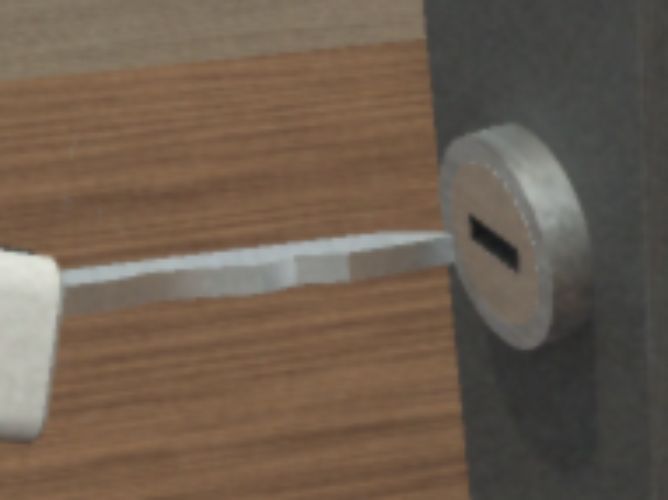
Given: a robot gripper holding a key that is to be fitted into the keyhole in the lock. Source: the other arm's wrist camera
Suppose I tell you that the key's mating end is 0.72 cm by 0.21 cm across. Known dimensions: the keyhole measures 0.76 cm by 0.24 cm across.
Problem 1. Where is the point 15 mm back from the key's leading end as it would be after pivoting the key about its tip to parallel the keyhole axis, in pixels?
(265, 304)
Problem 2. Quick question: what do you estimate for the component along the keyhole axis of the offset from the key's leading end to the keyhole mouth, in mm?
5.7
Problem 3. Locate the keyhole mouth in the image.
(494, 244)
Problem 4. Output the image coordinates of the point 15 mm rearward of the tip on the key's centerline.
(264, 269)
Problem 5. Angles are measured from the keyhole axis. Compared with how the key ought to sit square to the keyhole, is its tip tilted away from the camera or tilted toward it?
Away from the camera
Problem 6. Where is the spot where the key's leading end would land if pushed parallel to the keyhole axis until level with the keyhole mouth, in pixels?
(511, 226)
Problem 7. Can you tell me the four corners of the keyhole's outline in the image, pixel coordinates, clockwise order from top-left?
(469, 212), (518, 249), (520, 276), (471, 239)
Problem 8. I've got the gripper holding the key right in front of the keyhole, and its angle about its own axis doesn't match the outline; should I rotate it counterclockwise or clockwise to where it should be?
Rotate it 16.0° clockwise.
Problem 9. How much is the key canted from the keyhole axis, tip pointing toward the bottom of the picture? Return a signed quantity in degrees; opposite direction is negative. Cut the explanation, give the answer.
9.0
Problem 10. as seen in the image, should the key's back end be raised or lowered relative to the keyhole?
it should be lowered.
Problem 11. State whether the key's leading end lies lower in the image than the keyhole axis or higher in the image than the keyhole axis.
higher
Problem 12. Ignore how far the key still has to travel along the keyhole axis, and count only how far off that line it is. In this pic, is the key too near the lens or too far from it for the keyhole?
Too near
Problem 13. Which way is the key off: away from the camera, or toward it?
toward
